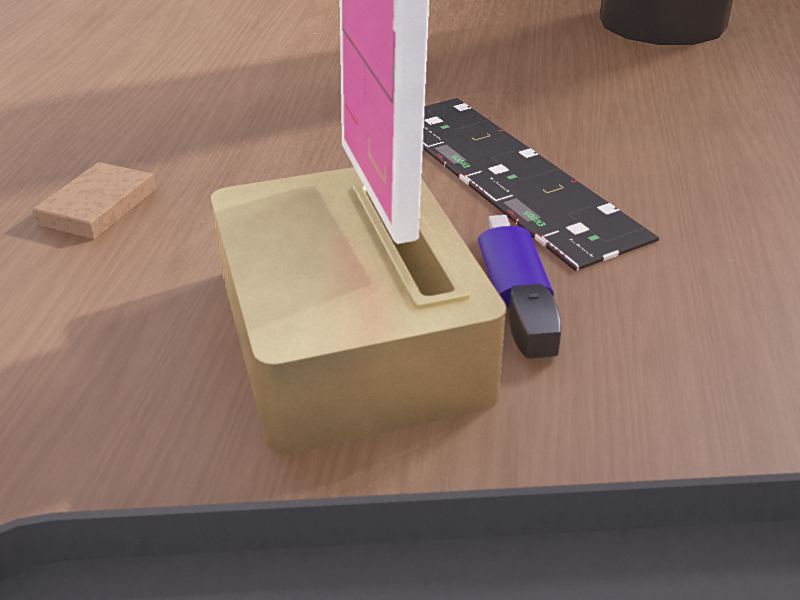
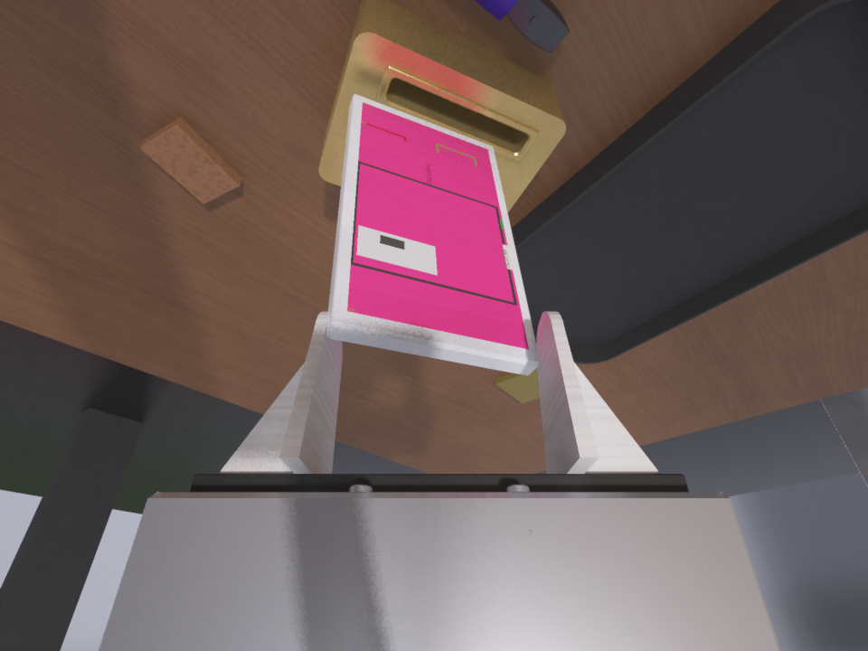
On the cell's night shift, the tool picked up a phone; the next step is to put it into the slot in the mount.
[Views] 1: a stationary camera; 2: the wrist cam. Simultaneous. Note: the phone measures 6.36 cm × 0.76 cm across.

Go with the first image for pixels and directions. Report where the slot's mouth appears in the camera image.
(406, 233)
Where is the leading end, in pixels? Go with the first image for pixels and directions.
(377, 190)
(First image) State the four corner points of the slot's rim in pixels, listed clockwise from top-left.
(363, 186), (392, 182), (457, 289), (423, 295)
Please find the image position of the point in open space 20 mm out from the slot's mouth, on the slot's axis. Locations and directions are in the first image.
(405, 179)
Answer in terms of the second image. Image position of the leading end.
(424, 128)
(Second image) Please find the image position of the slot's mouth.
(460, 119)
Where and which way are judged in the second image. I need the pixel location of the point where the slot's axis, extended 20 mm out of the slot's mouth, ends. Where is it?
(462, 146)
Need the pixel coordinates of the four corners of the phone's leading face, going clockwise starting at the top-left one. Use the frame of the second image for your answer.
(355, 95), (490, 146), (484, 157), (351, 107)
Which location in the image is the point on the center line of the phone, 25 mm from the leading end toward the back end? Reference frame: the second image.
(427, 163)
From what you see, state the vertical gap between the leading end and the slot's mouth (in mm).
9
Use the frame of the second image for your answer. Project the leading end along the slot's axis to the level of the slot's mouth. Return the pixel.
(424, 116)
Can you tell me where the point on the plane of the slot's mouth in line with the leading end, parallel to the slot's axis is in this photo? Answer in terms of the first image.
(378, 213)
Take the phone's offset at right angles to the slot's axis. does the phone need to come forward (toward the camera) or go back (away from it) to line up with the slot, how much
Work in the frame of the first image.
forward, 13 mm
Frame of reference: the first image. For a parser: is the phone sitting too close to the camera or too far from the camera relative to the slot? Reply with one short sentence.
It is too far from the camera.
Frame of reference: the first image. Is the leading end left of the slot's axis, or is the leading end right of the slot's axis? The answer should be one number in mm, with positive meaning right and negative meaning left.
-9
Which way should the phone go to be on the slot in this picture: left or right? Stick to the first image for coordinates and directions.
right
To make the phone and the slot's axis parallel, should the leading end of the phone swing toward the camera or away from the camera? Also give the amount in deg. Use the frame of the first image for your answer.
1 degree toward
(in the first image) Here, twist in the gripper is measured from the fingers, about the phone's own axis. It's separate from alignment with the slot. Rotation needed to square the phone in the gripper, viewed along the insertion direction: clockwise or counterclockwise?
Counterclockwise
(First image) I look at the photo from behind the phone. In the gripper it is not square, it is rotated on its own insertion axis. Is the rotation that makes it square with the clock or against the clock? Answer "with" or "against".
against
